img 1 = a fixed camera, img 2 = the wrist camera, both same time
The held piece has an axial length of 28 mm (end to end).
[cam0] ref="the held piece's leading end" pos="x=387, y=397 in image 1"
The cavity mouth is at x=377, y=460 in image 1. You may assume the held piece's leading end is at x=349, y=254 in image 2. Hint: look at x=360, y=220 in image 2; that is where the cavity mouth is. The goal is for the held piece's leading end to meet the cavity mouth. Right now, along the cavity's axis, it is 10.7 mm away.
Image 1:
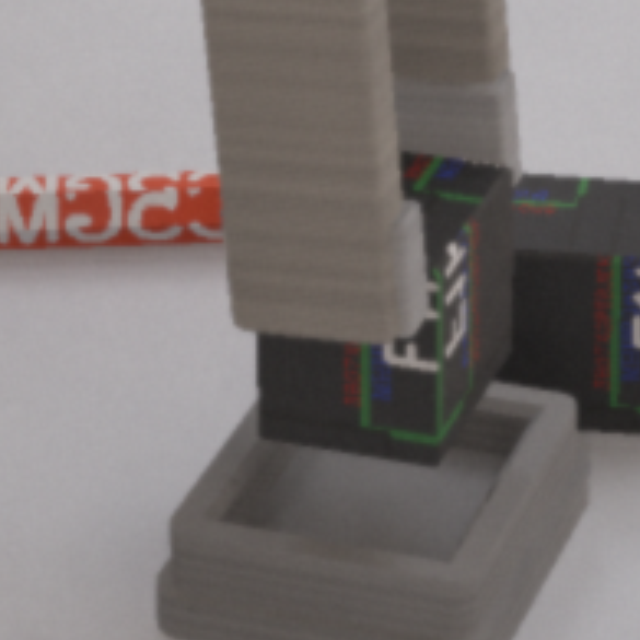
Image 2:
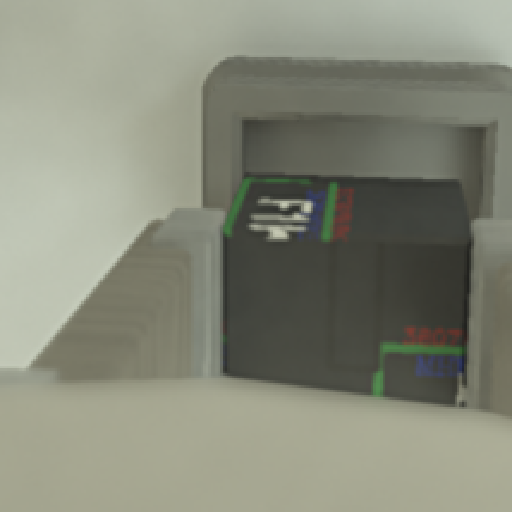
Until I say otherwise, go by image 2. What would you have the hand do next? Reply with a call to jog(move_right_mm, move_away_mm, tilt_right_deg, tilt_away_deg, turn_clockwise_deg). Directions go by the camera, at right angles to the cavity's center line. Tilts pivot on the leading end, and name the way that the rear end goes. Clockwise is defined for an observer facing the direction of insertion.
jog(1.1, -1.9, 0, 0, 0)
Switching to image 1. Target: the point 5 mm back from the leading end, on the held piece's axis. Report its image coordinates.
x=387, y=363
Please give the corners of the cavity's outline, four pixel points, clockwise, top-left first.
x=316, y=373, x=532, y=409, x=443, y=554, x=216, y=514
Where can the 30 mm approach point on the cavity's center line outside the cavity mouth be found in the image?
x=376, y=259
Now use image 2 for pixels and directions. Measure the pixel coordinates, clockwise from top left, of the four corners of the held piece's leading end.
x=251, y=176, x=454, y=183, x=447, y=330, x=250, y=321
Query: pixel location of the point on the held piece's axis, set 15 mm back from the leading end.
x=346, y=289
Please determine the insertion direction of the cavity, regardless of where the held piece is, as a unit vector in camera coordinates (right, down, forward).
[0.09, -0.23, 0.97]
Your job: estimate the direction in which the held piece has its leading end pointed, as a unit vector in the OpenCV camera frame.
[0.08, -0.22, 0.97]
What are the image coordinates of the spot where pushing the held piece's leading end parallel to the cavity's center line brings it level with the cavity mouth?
x=351, y=231
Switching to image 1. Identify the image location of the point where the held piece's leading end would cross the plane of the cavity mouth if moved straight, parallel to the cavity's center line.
x=388, y=467
